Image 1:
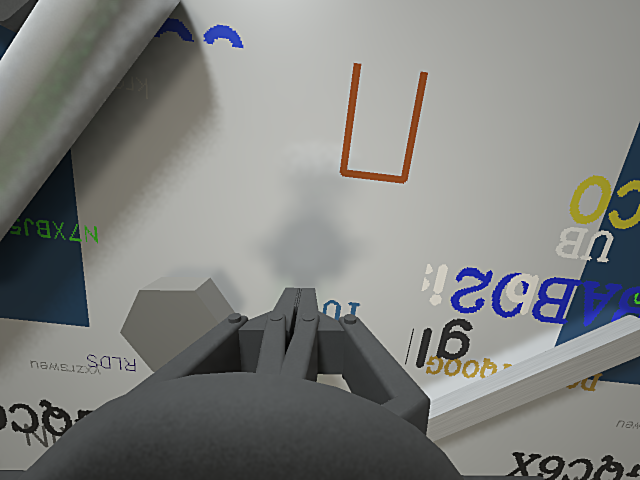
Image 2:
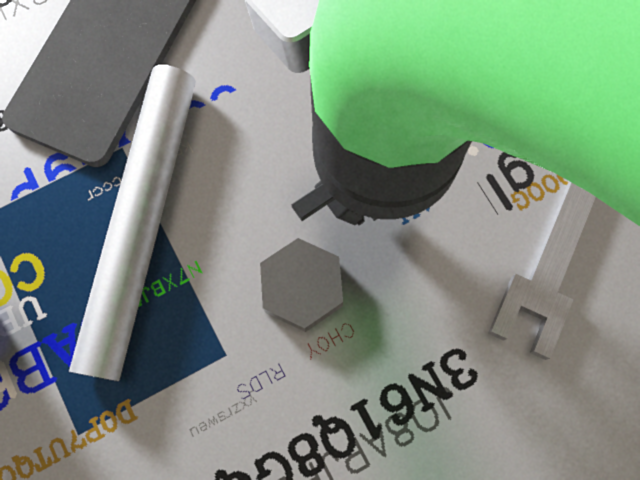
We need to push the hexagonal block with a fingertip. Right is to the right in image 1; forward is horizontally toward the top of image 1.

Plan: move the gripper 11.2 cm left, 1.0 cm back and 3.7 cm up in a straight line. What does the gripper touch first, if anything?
Nothing
